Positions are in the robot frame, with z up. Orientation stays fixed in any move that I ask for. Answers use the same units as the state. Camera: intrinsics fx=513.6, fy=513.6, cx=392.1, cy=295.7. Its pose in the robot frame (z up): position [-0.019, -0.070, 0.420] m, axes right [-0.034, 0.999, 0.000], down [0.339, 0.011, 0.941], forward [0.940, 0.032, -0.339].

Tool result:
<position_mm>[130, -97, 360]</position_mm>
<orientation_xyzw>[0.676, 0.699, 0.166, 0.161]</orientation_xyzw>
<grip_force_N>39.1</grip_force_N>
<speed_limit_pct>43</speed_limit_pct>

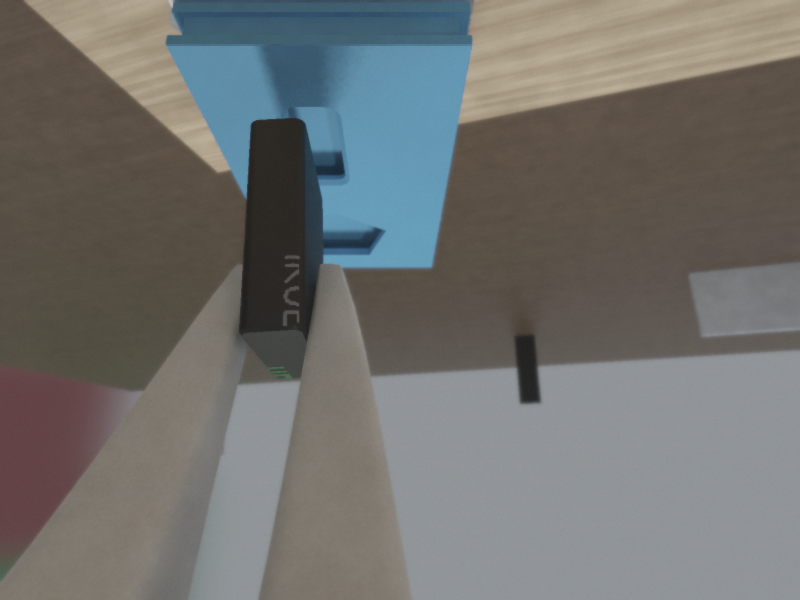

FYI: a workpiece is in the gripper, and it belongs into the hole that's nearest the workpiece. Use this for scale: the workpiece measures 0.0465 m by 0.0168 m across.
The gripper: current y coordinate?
-97

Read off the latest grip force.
39.1 N
